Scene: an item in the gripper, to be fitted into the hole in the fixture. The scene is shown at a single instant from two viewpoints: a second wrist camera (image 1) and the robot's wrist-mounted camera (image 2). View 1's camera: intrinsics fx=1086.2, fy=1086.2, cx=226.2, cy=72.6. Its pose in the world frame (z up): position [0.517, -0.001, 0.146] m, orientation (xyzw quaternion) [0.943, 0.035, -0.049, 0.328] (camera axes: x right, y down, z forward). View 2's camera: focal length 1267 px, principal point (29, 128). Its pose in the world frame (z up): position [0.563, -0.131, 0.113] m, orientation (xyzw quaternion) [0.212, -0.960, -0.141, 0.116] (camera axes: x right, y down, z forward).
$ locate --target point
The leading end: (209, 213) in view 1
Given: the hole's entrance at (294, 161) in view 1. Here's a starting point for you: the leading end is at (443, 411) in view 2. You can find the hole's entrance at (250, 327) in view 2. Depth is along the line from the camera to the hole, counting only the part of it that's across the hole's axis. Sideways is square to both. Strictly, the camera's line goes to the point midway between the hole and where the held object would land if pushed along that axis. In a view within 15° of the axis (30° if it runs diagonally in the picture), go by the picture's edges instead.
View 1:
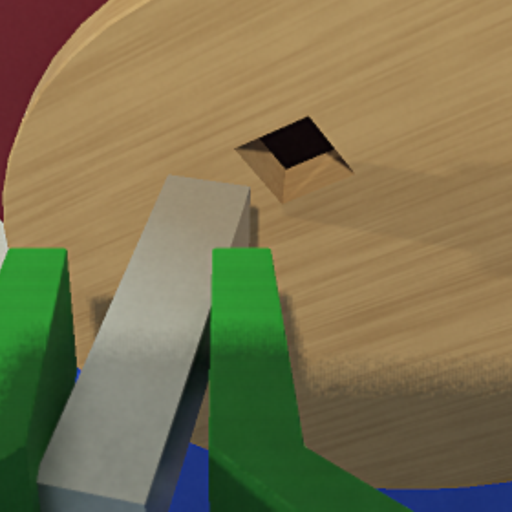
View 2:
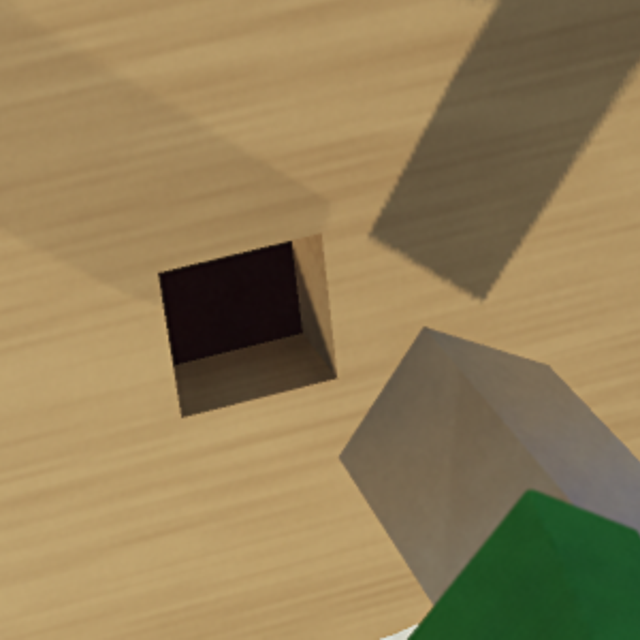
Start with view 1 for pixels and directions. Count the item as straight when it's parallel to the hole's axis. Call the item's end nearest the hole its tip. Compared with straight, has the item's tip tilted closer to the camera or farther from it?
Farther from the camera.

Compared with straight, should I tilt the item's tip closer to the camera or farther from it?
Closer to the camera.

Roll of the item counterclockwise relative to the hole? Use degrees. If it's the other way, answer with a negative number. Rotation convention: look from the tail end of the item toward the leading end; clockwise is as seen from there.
-34

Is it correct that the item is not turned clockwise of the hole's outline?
No

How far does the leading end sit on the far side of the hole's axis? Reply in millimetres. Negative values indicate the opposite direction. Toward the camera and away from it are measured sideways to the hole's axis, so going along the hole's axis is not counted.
3.1

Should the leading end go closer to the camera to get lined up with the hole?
Yes

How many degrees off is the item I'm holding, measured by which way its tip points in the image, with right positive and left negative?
7°

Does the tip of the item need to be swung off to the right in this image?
No.
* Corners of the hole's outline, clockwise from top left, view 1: (233, 148), (308, 115), (355, 174), (282, 204)
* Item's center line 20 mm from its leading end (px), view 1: (170, 317)
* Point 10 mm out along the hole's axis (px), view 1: (289, 212)
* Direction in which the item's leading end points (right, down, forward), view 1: [0.22, -0.52, 0.82]
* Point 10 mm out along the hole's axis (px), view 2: (299, 397)
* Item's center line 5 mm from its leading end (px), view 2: (482, 459)
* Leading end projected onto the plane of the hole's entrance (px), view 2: (386, 346)
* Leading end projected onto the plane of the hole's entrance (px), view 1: (217, 166)

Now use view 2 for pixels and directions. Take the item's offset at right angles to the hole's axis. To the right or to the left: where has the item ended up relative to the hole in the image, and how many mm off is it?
To the right, 7.1 mm

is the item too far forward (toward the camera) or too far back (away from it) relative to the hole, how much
too far back, 8.7 mm
